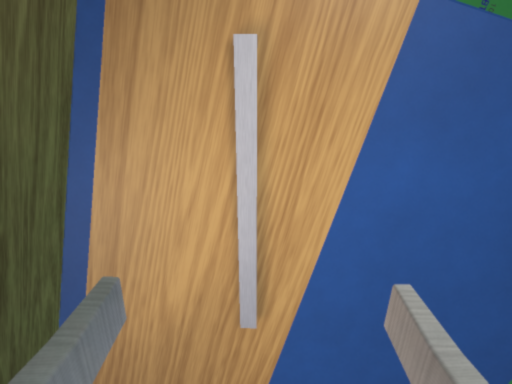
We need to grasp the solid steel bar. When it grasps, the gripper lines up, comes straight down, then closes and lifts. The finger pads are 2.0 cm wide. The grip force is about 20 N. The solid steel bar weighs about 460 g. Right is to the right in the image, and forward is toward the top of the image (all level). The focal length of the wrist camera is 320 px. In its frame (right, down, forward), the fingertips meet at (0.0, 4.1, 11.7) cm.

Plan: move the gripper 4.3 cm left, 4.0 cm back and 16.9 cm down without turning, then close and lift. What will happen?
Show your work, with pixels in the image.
Open fingertips: (157, 204) and (264, 207)
Their height above the table: 0.5 cm
Way in: clear.
The fingers overlap it by 0.8 cm from their tips.
Width at the pads: 1.6 cm
Once gripped, the pads press on it head-on.
Weight: about 460 g
Center of mass: (247, 205), 0.2 cm horizontally from the middle of where it's gripped
The pads can hold that.
Answer: It's held firmly, and lifts cleanly.

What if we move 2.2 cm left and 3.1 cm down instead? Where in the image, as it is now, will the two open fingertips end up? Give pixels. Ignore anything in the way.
(102, 252) and (314, 257)

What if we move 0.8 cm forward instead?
(120, 282) and (391, 289)

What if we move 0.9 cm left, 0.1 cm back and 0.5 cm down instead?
(103, 292) and (358, 298)

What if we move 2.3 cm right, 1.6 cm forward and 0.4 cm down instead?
(185, 255) and (456, 262)

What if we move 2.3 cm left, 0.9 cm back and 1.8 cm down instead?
(90, 286) and (315, 292)

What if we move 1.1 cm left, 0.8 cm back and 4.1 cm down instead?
(137, 253) and (333, 258)

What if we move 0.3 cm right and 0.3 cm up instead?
(127, 304) and (398, 311)

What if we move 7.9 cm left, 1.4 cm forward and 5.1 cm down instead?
(3, 206) and (196, 210)
